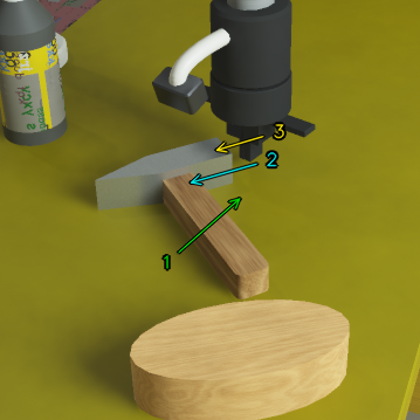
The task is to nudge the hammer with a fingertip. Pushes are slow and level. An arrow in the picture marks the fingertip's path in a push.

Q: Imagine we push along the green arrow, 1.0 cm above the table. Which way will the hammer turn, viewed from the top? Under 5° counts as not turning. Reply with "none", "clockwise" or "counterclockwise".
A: counterclockwise
